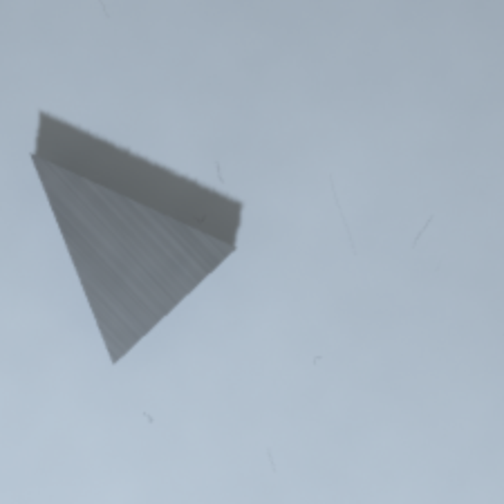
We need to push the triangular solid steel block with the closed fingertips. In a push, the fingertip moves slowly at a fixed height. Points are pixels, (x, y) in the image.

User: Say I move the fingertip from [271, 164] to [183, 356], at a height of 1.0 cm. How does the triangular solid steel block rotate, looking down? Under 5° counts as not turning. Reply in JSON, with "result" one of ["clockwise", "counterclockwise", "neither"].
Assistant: {"result": "clockwise"}
